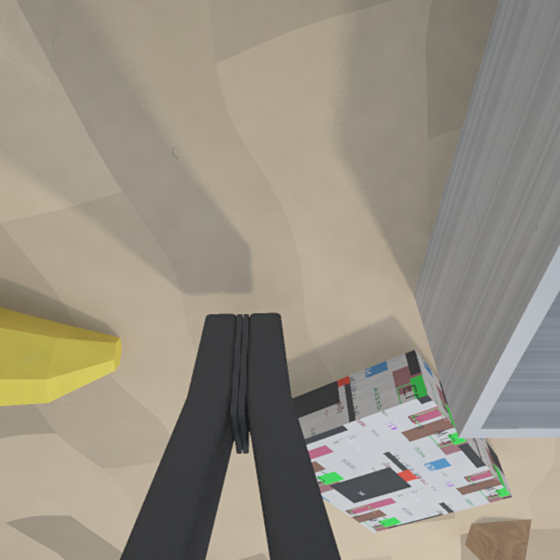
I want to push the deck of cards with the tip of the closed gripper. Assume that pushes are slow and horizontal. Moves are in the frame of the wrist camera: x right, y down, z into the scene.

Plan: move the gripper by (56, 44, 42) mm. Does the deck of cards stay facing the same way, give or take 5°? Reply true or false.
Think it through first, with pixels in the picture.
The push goes from (245, 335) to (401, 441).
In the picture, it goes mostly right.
The center of mass is at (391, 455). Projected to the push's height, it's at (393, 465).
The push's line passes above the center of mass.
Pushing right, above the center of mass, turns it clockwise.
Answer: false

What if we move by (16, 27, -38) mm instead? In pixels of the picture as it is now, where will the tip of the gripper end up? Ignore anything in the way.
(307, 481)

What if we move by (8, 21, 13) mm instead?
(272, 397)
